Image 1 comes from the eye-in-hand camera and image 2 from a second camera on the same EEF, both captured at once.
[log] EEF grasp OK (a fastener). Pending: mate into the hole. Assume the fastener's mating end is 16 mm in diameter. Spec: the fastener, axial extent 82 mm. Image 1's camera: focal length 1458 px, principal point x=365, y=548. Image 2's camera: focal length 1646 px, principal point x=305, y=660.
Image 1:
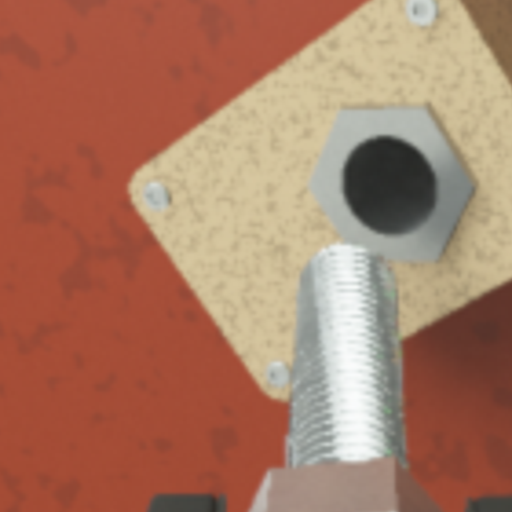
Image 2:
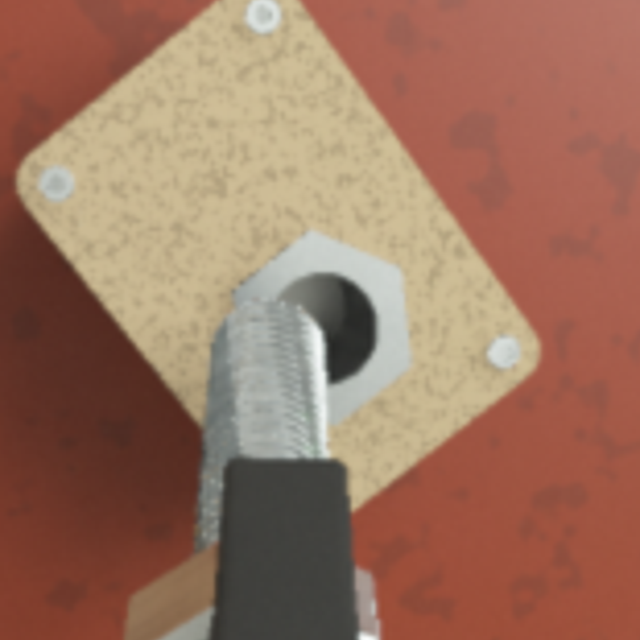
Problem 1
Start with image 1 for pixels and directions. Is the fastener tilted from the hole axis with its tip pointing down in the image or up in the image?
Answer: Up

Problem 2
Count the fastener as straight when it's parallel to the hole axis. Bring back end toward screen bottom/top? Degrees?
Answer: Toward screen top, 4.6°

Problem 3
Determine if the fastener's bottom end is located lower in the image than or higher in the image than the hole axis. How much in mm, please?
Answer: 10 mm lower

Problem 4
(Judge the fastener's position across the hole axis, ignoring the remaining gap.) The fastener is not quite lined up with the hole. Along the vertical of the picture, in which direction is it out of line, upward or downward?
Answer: Downward

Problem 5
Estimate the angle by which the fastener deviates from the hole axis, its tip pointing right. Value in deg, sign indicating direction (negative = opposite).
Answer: -20.6

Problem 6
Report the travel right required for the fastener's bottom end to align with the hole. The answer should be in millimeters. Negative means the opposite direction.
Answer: -1

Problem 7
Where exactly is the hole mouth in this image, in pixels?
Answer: x=388, y=186

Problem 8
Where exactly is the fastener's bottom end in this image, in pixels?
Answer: x=348, y=287

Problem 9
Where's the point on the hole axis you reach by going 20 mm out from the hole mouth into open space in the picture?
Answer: x=345, y=226

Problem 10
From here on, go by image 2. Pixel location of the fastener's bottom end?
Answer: x=267, y=348

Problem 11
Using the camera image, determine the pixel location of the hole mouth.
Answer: x=323, y=329

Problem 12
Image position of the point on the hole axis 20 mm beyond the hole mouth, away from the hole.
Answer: x=336, y=341

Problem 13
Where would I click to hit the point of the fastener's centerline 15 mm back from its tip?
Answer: x=266, y=400

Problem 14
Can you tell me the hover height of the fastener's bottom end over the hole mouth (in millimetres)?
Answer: 21

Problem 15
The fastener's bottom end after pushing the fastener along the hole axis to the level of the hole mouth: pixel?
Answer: x=259, y=335

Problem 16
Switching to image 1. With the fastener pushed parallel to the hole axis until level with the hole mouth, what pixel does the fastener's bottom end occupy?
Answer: x=391, y=243
